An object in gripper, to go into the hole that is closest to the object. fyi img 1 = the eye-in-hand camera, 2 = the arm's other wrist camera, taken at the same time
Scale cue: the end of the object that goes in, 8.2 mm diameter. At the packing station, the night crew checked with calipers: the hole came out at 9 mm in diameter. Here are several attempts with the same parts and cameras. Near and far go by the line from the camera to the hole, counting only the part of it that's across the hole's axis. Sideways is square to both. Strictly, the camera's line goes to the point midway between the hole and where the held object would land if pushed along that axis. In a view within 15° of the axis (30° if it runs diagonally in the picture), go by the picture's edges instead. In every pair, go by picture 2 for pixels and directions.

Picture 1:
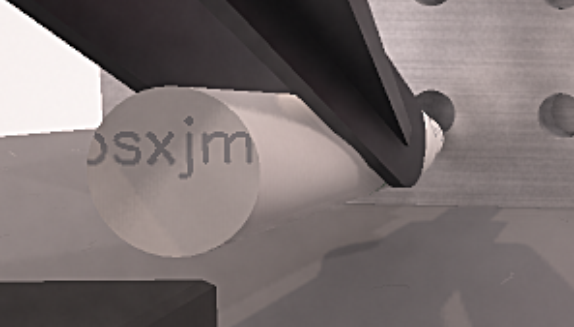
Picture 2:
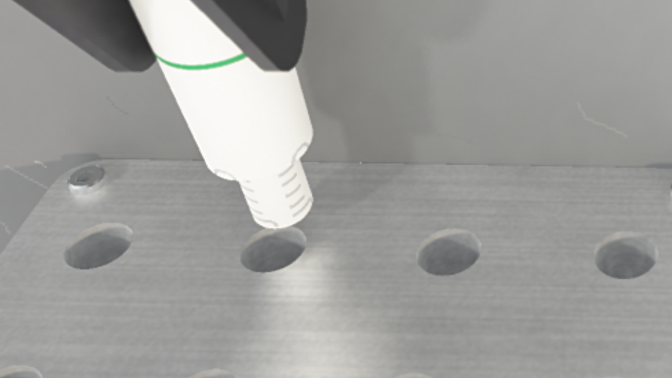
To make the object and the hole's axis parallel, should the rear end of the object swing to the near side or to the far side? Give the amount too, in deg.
far side, 3°
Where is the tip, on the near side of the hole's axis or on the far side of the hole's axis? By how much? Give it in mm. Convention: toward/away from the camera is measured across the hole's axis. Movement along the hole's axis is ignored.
far side, 4 mm
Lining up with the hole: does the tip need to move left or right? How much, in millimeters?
left, 3 mm

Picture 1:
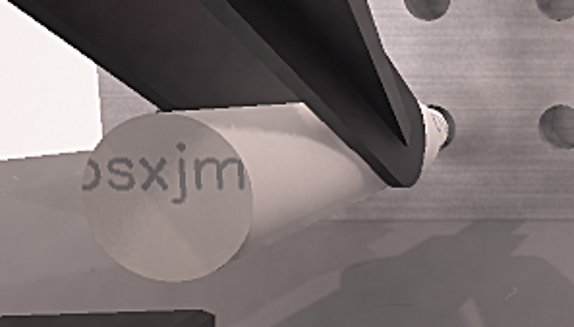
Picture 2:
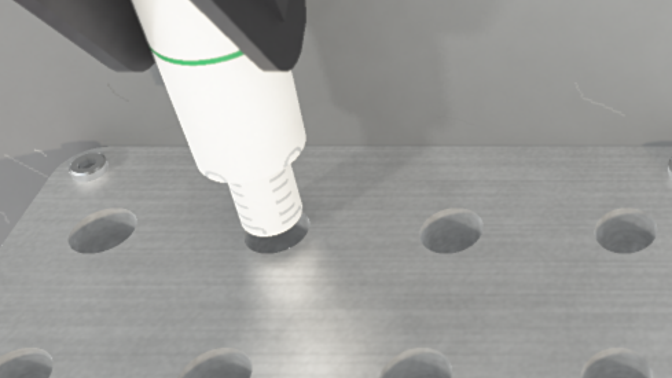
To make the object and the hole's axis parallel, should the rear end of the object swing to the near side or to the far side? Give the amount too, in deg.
0°
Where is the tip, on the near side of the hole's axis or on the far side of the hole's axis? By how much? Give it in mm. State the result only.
0 mm
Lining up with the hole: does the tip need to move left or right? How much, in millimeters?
0 mm

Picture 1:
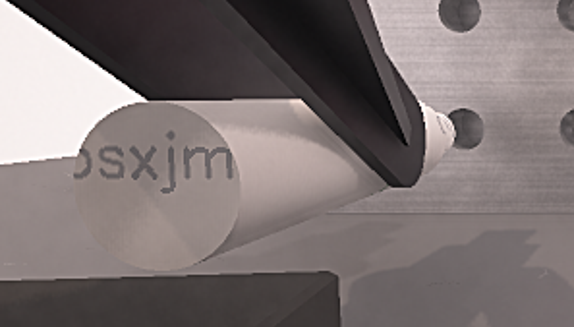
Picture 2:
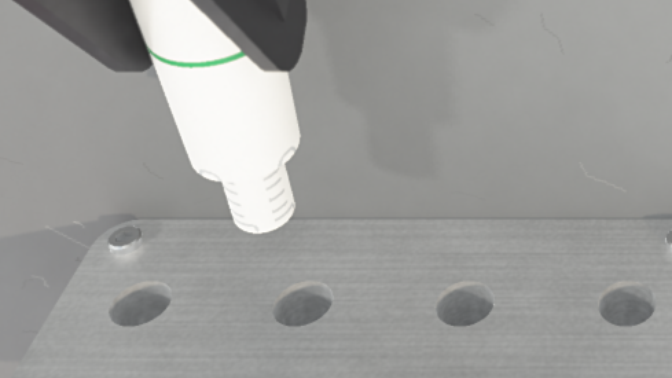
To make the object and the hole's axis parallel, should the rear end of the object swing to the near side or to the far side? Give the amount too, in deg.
far side, 2°
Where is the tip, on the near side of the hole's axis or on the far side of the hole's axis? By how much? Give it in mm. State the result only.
near side, 1 mm
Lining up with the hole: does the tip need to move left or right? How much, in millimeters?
right, 1 mm

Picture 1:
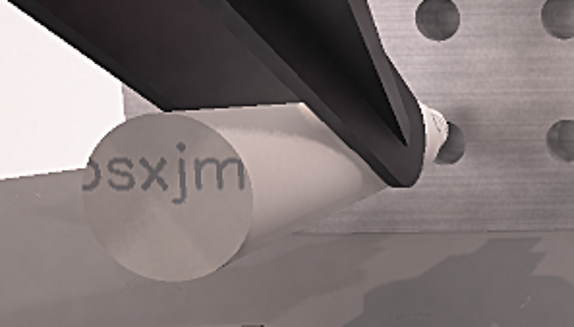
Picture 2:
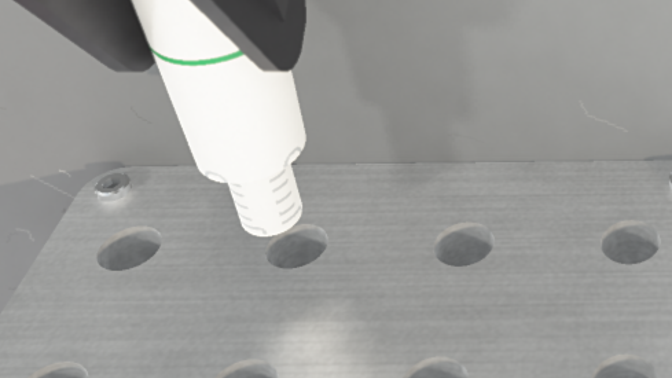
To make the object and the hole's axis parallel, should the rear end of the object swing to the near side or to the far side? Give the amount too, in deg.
0°
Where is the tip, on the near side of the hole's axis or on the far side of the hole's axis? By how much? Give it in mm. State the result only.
near side, 3 mm
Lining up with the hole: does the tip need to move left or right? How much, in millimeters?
right, 2 mm

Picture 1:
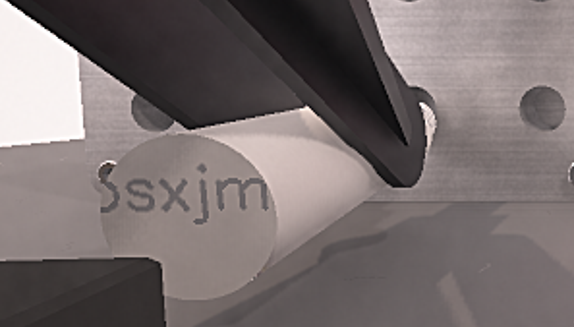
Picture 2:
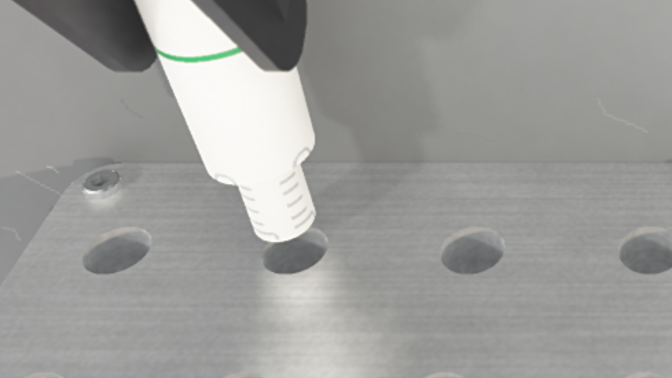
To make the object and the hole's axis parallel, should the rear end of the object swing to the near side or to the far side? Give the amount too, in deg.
near side, 4°
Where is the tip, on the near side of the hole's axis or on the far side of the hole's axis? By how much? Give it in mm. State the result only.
far side, 3 mm
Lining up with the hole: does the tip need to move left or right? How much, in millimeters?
0 mm
